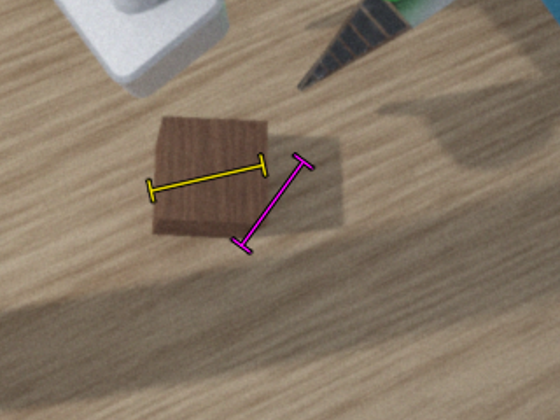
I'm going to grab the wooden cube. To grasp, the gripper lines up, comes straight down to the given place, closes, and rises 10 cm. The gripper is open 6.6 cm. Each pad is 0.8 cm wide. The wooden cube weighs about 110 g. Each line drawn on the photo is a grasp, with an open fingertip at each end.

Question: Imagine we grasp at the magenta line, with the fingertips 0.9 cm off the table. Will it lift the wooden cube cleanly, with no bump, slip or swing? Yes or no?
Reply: No
